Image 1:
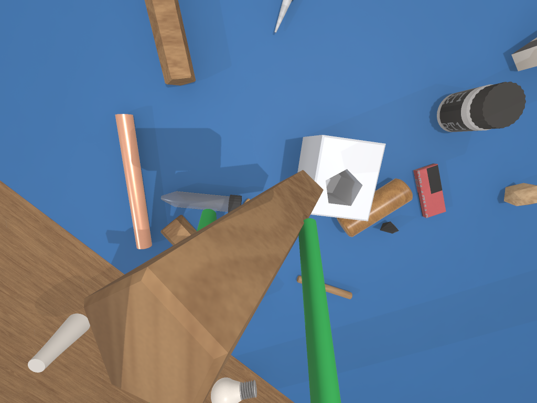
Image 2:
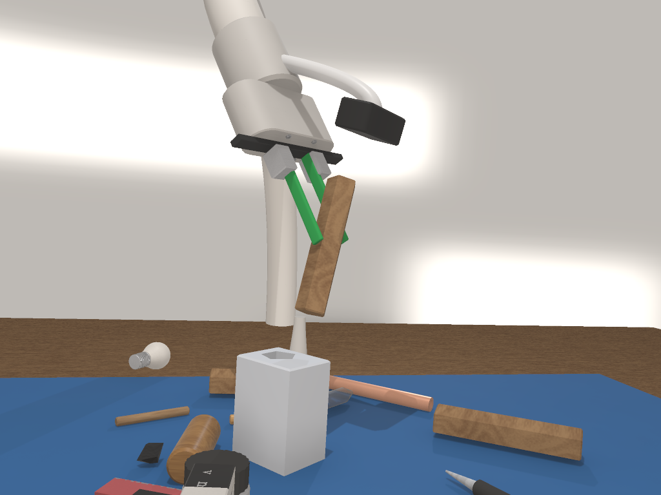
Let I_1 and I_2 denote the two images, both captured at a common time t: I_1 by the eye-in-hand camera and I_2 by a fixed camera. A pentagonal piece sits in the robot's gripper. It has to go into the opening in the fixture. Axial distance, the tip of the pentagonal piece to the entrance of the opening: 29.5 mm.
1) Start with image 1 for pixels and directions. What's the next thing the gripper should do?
Tilt the pentagonal piece's tail end 20° to the right, pivoting on its tip. Move the pentagonal piece 35 mm to the right and 3 mm toward the bottom of the picture. Then push it straight in.

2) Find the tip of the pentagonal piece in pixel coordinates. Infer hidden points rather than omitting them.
(300, 192)

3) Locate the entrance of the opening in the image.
(342, 188)

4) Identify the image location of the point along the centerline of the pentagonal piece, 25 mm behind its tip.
(290, 203)

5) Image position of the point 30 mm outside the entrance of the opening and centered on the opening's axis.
(359, 198)

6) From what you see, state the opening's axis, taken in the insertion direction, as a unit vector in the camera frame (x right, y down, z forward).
[-0.04, -0.23, 0.97]

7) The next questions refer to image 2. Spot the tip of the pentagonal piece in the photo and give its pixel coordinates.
(310, 313)

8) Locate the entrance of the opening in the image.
(279, 355)

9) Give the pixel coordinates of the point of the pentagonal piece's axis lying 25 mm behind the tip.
(317, 283)

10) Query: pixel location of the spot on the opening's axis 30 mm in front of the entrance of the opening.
(281, 316)

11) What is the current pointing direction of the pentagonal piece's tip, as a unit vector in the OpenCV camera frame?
[-0.23, 0.94, -0.26]

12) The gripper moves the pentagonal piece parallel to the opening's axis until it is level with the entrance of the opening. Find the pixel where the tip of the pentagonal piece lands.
(308, 348)

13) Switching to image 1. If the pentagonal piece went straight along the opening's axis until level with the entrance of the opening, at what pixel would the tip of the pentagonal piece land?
(293, 184)

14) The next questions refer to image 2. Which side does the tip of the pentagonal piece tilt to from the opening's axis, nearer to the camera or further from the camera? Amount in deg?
17° nearer

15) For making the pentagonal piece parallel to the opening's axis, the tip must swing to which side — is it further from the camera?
yes

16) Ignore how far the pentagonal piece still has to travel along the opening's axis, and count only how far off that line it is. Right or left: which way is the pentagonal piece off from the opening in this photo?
It's off to the right.

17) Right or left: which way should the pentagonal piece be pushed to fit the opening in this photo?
It should be pushed to the left.
